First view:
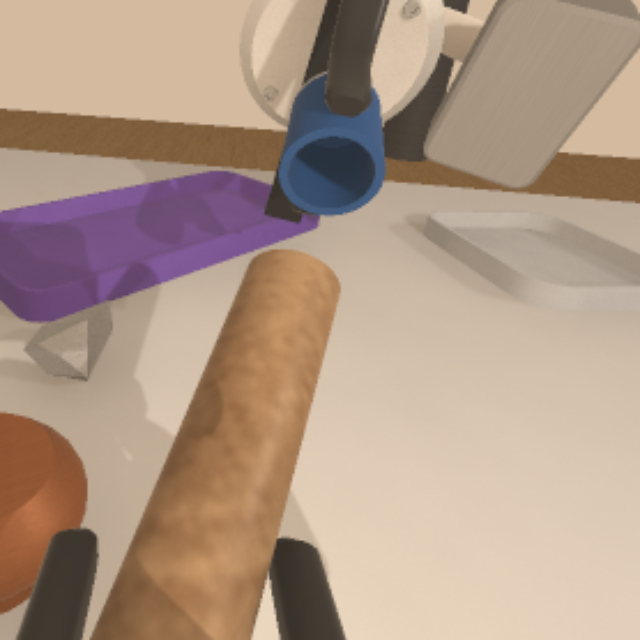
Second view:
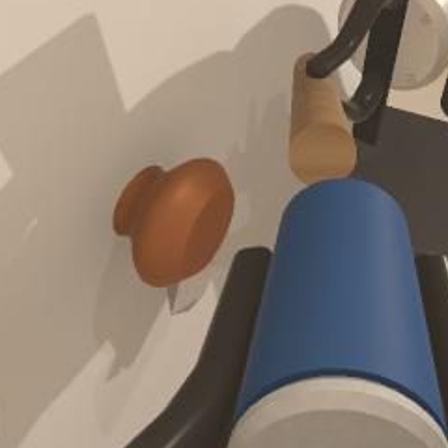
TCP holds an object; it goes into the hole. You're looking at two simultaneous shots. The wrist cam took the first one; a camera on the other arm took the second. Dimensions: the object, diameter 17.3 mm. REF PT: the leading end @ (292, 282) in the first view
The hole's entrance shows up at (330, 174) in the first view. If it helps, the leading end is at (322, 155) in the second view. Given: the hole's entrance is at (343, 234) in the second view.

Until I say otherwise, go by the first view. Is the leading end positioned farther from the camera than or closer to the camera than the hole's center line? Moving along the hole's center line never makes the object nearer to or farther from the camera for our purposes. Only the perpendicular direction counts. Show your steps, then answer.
The first view: leading end at (292, 282), hole at (330, 174)
The second view: leading end at (322, 155), hole at (343, 234)
Let g be the gap along the axis, d the offset away from the first view's camera, and s the offset to the right in the first view
s ≈ -5.3 mm
In the first view it looks 19.9 mm out along the axis: 0.52 g + 0.85 d + 0.04 s = 19.9
In the second view it looks -5.5 mm across the axis (right is positive): -0.98 d + 0.21 s = -5.5
Solving: g = 31.4 mm, d = 4.5 mm
Answer: farther
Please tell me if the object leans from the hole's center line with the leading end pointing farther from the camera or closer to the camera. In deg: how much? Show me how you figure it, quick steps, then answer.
If it were straight, the object would be seen about 44° from end-on
It's seen about 50° from end-on
Its tail end leans 50 - 44 = 6° farther from the camera, so its leading end points closer to the camera
Answer: 6 degrees closer
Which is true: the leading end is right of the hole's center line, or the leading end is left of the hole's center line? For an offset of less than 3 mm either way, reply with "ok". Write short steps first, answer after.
Leading end at (292, 282), hole at (330, 174)
Gap along the axis ≈ 31.2 mm
Pushed straight in, it lands at (304, 190)
Its miss has a component of 24.5 px left
Scale that way ≈ 4.61 px/mm
Offset = 24.5 / 4.61 = 5.3 mm
Answer: left
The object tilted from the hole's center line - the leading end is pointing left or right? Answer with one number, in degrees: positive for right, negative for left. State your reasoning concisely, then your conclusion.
Leading end at (292, 282)
50 mm back along its center line: (194, 568)
If it were straight, that would be at (253, 579)
The difference has a component of 63.2 px left
At about 8.45 px/mm, that's 63.2 / 8.45 = 7.5 mm
Its tail end leans asin(7.5 / 50) = 9° that way, so its leading end points right
Answer: 9
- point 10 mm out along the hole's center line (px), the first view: (328, 200)
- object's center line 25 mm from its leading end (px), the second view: (318, 120)
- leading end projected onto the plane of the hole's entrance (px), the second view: (311, 254)
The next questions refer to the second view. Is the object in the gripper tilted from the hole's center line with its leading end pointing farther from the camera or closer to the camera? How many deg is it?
8 degrees closer
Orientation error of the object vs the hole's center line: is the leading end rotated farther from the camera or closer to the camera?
closer
